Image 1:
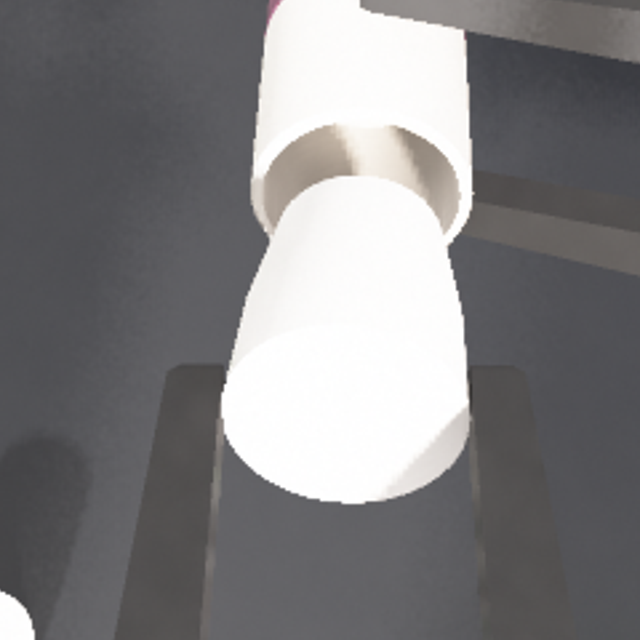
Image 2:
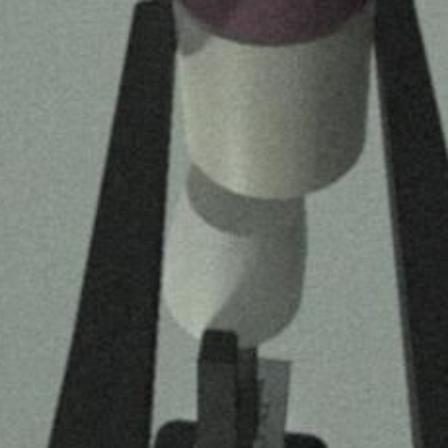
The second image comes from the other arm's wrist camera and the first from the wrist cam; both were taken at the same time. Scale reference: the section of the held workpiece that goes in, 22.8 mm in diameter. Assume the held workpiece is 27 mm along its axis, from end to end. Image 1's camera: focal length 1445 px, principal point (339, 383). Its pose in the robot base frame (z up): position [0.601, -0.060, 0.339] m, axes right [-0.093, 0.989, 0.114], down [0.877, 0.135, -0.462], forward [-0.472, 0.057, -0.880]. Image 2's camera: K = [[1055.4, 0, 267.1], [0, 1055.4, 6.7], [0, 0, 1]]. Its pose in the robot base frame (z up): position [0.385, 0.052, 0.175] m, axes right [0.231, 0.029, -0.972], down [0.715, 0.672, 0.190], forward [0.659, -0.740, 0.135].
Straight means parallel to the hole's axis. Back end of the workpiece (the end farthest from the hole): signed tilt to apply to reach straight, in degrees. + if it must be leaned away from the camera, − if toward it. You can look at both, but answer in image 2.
-3°
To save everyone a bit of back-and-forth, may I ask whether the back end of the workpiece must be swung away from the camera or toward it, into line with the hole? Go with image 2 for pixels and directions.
Toward
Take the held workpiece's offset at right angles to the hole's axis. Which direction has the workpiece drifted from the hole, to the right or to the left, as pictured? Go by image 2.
It has drifted to the left.
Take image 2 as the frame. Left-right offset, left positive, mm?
5 mm
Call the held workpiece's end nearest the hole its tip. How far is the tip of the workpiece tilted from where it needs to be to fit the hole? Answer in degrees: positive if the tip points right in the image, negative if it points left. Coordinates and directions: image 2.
+6°
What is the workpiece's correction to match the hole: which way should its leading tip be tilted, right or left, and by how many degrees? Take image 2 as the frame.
Left, 6 degrees
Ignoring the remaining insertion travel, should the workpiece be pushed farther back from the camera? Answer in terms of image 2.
No.
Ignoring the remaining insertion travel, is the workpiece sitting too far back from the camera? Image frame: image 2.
Yes.
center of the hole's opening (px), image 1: (361, 198)
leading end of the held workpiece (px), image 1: (359, 244)
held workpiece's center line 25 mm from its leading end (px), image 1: (346, 401)
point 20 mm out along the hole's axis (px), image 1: (358, 321)
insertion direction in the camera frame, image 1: [0.03, -0.76, 0.65]
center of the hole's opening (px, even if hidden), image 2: (276, 130)
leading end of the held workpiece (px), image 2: (245, 186)
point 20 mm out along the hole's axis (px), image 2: (277, 217)
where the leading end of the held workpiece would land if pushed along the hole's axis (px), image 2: (242, 128)
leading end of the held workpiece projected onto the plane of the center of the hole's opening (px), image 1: (361, 166)
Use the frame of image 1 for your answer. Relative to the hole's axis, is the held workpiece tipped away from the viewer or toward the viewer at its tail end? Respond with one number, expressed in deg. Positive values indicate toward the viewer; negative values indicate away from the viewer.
6
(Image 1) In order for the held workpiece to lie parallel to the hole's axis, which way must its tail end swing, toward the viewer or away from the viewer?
away
